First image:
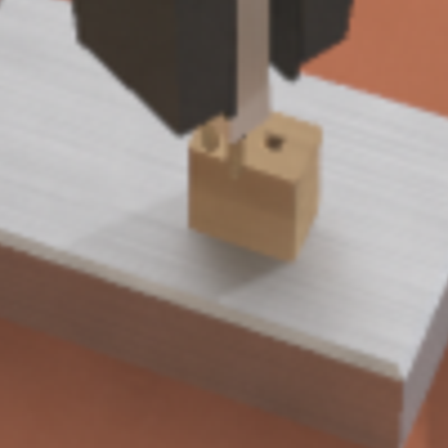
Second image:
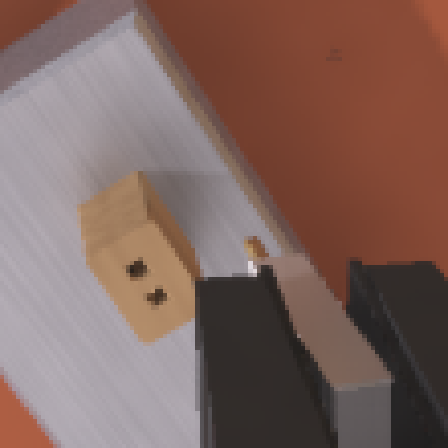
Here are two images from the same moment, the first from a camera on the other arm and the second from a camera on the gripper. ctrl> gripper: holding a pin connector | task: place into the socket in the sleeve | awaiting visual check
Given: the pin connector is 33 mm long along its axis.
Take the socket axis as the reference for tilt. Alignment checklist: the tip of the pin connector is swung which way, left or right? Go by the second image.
left

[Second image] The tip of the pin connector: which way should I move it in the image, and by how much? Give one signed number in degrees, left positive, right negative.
-6°

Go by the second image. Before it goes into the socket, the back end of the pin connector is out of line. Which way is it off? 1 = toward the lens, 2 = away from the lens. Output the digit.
1

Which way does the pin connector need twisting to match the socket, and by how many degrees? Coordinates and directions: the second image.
Counterclockwise, 29°

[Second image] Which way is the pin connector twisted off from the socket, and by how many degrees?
Clockwise, 29°

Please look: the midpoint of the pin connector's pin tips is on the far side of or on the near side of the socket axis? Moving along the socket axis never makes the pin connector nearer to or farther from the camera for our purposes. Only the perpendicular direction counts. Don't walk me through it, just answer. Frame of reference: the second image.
Near side

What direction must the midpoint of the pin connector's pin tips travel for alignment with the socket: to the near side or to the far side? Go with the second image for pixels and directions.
Far side
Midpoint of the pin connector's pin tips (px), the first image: (222, 159)
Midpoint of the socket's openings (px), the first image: (255, 136)
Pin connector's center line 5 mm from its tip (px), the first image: (222, 127)
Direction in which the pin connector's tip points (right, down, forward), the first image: [0.10, 0.70, 0.71]
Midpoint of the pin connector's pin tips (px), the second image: (251, 261)
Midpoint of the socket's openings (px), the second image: (148, 284)
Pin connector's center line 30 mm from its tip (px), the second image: (350, 413)
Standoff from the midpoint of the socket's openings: 7.8 mm
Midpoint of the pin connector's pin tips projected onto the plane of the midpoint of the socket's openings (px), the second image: (238, 224)
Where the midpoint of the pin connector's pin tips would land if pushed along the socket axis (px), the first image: (222, 215)
